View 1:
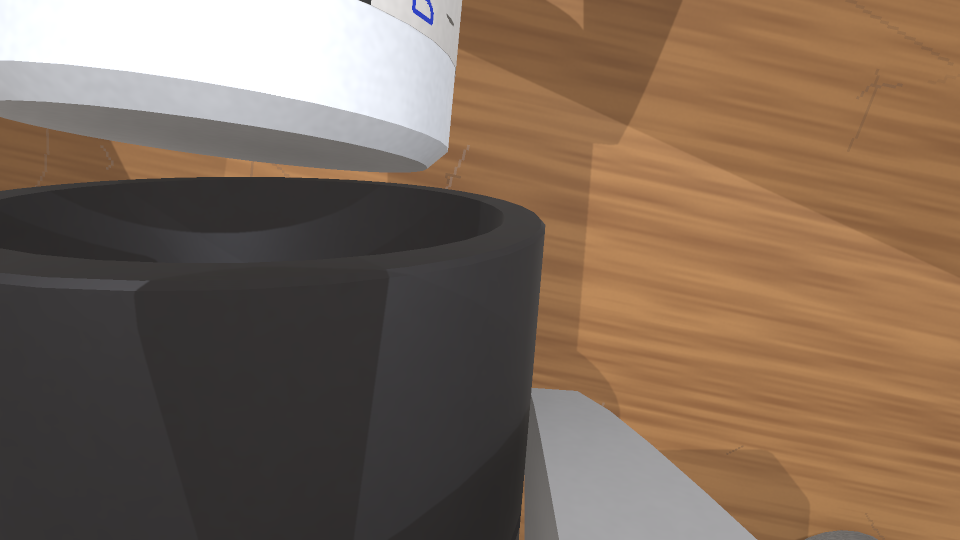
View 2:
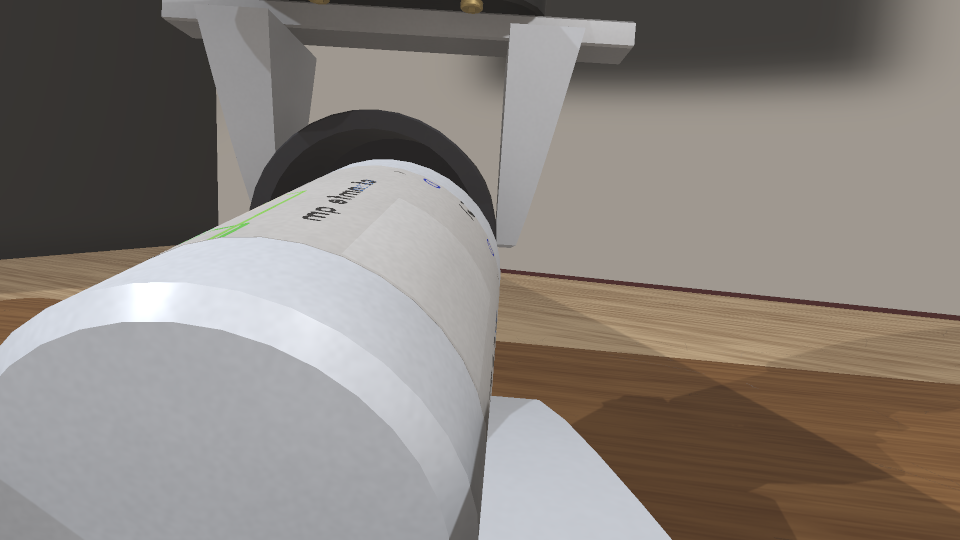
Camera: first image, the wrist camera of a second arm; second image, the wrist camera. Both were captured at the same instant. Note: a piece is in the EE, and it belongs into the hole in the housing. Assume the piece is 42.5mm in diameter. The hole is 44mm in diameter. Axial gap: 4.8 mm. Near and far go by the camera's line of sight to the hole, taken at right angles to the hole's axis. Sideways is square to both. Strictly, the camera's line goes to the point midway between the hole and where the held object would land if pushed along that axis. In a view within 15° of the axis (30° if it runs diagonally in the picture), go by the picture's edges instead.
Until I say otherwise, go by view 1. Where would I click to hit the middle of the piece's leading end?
(238, 147)

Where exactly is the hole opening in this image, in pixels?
(274, 204)

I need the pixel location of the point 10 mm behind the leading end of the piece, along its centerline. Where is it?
(244, 46)

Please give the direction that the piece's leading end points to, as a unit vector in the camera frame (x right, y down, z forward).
[-0.10, 0.99, 0.08]

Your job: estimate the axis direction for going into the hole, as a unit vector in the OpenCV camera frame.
[-0.05, 0.97, 0.25]

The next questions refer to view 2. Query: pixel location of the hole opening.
(371, 238)

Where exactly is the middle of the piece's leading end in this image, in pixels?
(393, 266)

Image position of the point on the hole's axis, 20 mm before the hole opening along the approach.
(344, 252)

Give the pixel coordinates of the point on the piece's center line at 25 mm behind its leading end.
(356, 320)

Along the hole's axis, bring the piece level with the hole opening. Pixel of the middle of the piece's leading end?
(397, 262)

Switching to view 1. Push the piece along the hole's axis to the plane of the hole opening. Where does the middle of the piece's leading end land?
(241, 195)

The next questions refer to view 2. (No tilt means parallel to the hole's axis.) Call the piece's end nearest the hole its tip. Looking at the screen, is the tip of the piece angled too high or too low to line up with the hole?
Too high

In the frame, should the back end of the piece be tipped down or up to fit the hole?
up

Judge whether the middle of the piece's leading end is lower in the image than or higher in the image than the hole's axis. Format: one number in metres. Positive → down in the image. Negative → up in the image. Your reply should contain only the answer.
0.005

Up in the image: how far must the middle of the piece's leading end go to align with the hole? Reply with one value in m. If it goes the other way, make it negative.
0.005
